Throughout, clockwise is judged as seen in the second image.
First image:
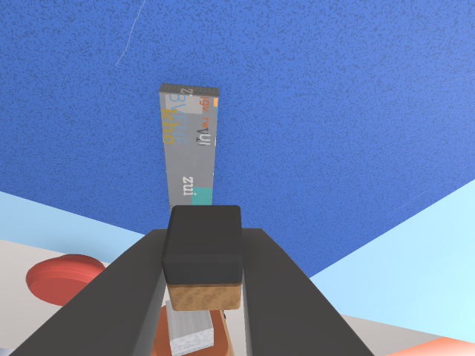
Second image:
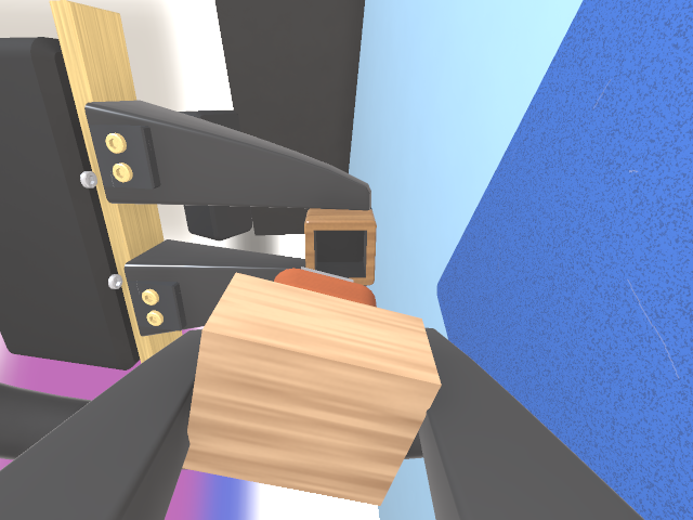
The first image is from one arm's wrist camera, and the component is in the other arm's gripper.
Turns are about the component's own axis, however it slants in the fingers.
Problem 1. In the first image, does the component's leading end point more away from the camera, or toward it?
Toward
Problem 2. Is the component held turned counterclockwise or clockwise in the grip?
Clockwise
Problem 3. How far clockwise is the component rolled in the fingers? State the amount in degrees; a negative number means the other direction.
15
